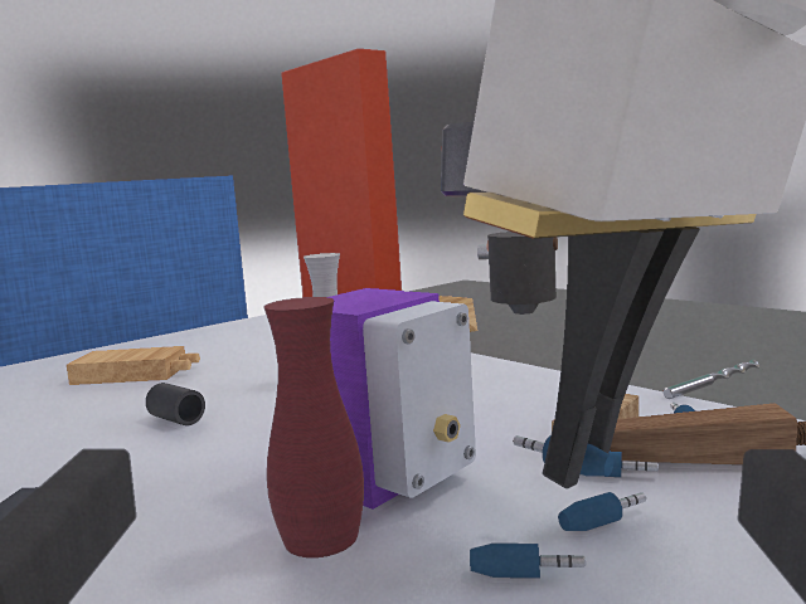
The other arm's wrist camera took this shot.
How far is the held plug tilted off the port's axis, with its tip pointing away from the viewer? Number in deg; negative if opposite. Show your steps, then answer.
Tip at (514, 440)
30 mm back along its center line: (593, 461)
If it were straight, that would be at (594, 458)
The difference has a component of 0.3 px toward the viewer
At about 1.35 px/mm, that's 0.3 / 1.35 = 0.2 mm
Its tail end leans asin(0.2 / 30) = 0° that way
Answer: 0
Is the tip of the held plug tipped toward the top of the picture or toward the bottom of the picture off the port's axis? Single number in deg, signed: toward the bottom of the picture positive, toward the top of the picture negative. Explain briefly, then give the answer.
Tip at (514, 440)
30 mm back along its center line: (593, 461)
If it were straight, that would be at (594, 458)
The difference has a component of 3.1 px toward the bottom of the picture
At about 3.18 px/mm, that's 3.1 / 3.18 = 1.0 mm
Its tail end leans asin(1.0 / 30) = 2° that way, so its tip points toward the top of the picture
Answer: -2
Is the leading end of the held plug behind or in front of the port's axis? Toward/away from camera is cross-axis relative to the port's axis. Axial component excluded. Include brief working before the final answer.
Tip at (514, 440), port at (452, 429)
Gap along the axis ≈ 30.1 mm
Pushed straight in, it lands at (446, 424)
Its miss has a component of 6.9 px toward the viewer
Scale that way ≈ 1.56 px/mm
Offset = 6.9 / 1.56 = 4.4 mm
Answer: in front
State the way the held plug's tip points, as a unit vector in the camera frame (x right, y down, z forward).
[-0.74, -0.09, 0.67]
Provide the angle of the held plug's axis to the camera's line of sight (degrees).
59°
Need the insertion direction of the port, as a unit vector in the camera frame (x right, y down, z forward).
[-0.75, -0.06, 0.66]
